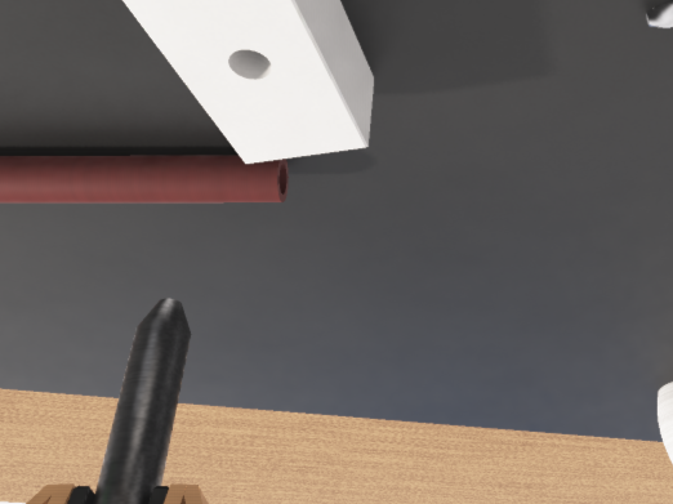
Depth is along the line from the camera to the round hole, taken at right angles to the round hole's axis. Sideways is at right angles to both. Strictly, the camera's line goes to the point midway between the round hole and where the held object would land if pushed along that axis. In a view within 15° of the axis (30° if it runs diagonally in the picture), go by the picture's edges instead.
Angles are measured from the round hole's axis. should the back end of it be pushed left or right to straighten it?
left

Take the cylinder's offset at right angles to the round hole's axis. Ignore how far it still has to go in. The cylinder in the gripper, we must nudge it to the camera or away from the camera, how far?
Away from the camera, 2.5 mm.

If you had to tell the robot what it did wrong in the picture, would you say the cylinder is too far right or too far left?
I'd say it's too far left.

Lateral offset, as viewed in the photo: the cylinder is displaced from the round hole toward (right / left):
Left
